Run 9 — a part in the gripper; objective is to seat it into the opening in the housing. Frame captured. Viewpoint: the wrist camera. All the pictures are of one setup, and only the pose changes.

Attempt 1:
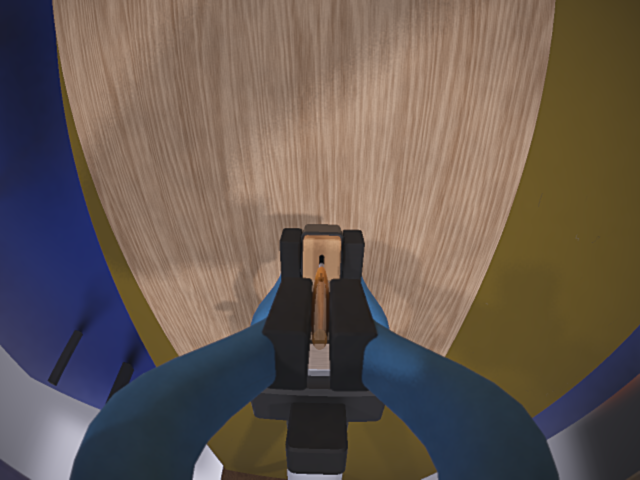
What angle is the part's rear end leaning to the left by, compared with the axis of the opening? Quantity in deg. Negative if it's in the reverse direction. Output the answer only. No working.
0.0

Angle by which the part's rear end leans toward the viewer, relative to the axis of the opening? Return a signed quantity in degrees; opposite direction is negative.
0.0

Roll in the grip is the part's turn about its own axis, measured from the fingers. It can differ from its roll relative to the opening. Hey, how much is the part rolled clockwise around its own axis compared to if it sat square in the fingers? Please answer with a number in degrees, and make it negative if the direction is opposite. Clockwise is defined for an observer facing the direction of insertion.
0.0
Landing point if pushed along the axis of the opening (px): (321, 260)

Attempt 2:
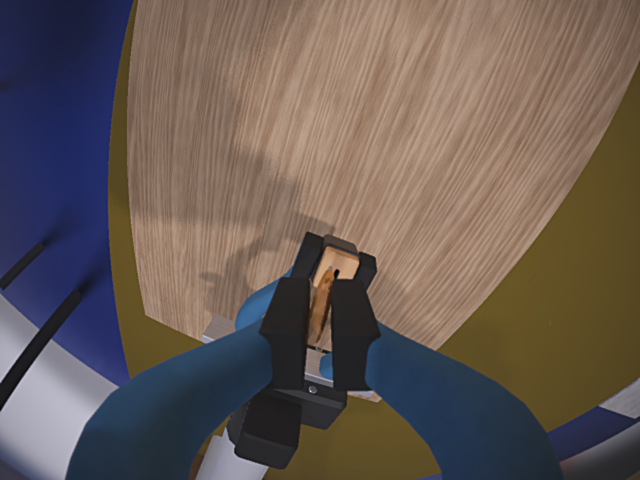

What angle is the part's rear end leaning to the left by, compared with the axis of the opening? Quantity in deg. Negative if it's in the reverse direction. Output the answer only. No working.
4.4

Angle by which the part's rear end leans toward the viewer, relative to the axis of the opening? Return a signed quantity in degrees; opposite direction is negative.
2.4

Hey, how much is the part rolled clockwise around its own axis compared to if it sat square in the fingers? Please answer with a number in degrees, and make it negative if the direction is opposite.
22.8
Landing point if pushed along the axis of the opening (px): (328, 258)

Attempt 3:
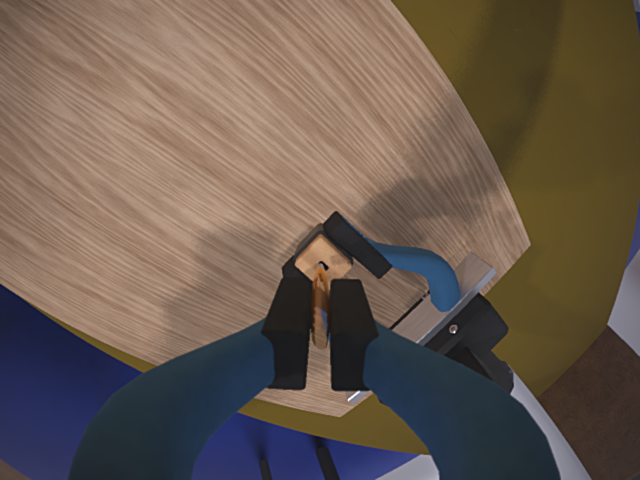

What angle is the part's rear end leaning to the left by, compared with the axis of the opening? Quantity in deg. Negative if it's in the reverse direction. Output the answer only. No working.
0.3

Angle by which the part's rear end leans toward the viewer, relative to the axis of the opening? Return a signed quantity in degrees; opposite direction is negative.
-0.3

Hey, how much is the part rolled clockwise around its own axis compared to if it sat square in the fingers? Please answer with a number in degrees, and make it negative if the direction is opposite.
-19.1
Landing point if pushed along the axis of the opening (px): (321, 264)

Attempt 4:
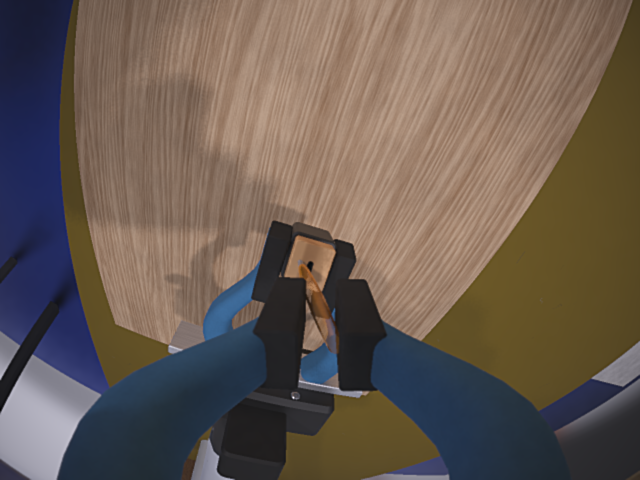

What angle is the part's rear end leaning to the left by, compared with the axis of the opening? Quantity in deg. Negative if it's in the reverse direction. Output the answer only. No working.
-6.2

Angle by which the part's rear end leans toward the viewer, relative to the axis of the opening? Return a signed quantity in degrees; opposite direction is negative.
-2.7

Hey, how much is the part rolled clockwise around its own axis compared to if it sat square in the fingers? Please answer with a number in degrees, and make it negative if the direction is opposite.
-14.3
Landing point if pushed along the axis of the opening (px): (300, 264)

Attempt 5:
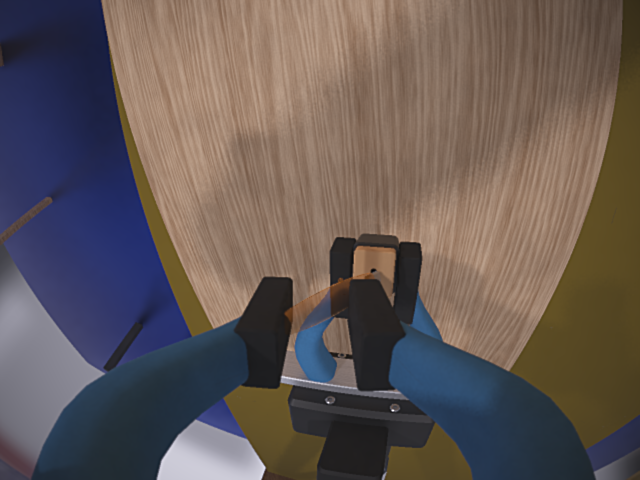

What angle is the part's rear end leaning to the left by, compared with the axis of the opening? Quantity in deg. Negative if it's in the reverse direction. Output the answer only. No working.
20.4

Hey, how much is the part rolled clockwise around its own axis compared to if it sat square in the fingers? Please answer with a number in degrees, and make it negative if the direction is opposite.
-16.9
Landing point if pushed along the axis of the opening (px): (378, 275)
